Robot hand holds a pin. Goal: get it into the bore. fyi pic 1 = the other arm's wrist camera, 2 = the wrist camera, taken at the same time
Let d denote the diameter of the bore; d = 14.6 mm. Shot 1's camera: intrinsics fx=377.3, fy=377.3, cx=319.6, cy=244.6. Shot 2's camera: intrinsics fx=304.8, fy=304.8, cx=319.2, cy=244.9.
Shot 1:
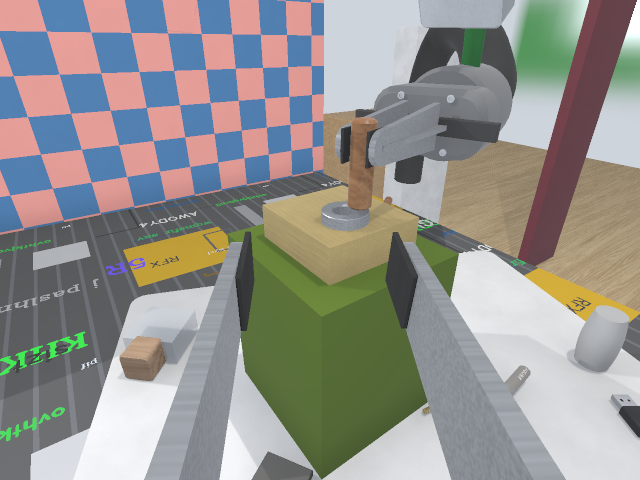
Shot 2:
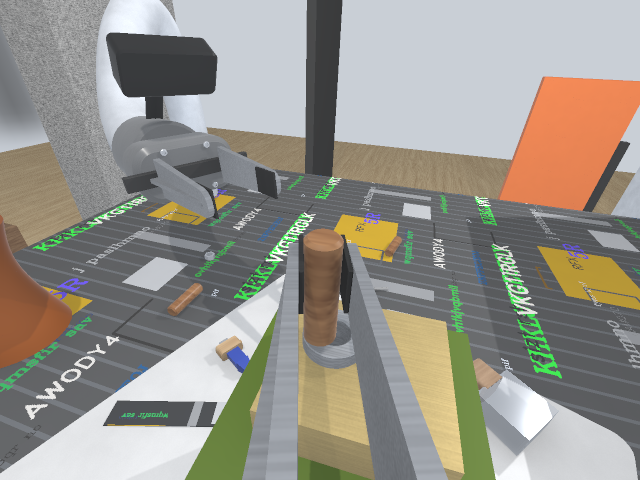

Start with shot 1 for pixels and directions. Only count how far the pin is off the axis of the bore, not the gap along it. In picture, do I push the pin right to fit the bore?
No
